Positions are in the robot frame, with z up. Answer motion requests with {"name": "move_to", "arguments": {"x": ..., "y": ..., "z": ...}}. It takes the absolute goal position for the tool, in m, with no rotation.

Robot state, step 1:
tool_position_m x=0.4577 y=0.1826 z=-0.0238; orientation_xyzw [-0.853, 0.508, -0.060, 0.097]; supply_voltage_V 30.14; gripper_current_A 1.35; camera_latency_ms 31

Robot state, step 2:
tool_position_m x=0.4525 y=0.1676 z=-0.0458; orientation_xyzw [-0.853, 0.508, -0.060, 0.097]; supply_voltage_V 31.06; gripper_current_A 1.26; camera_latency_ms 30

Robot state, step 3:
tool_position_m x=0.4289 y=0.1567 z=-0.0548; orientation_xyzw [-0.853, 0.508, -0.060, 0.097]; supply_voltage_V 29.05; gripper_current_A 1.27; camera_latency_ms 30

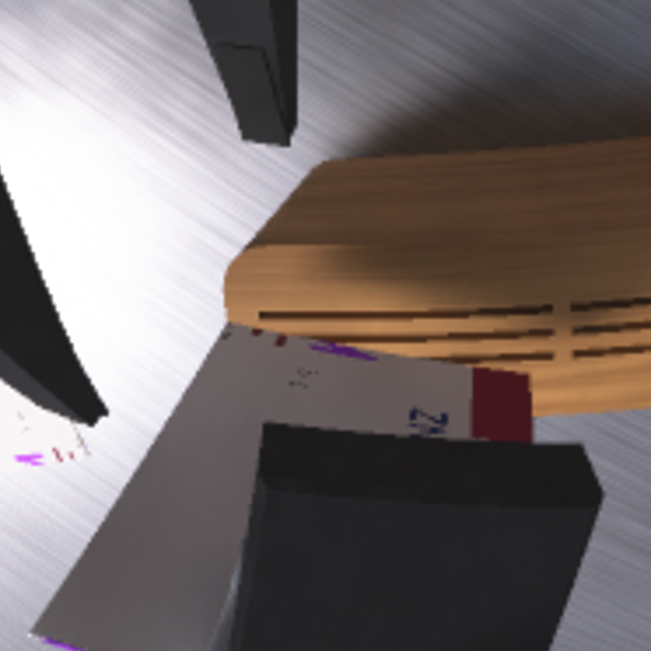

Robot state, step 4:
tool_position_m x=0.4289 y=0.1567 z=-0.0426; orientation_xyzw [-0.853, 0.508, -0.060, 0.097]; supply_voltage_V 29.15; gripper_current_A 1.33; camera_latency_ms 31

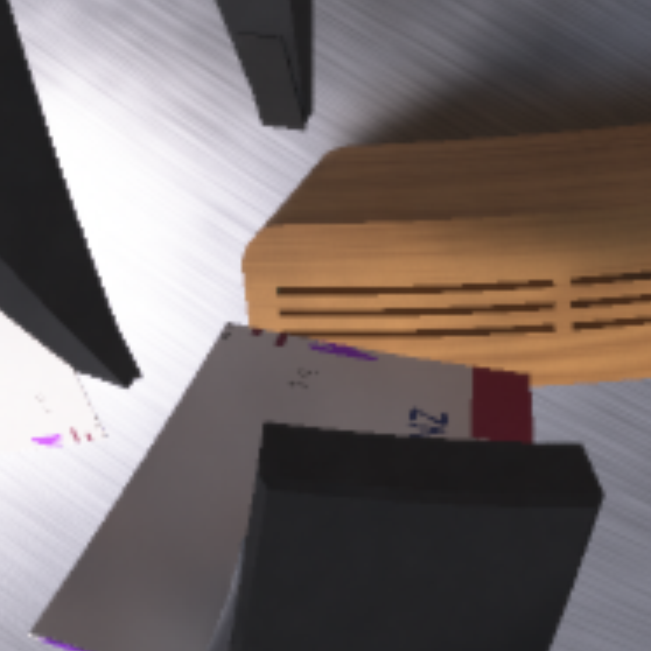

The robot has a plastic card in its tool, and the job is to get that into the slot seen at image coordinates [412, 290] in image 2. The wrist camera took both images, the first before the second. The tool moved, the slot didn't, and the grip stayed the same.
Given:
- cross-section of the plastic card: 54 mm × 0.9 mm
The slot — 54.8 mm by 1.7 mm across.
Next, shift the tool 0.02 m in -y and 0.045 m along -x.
{"name": "move_to", "arguments": {"x": 0.3839, "y": 0.1367, "z": -0.0426}}
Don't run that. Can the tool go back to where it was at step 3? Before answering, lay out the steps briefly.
Now at x=0.4289 y=0.1567 z=-0.0426
Move by x=0.0000 y=0.0000 z=-0.0122
x: 0.4289 + 0.0000 = 0.4289
y: 0.1567 + 0.0000 = 0.1567
z: -0.0426 - 0.0122 = -0.0548
Answer: {"name": "move_to", "arguments": {"x": 0.4289, "y": 0.1567, "z": -0.0548}}
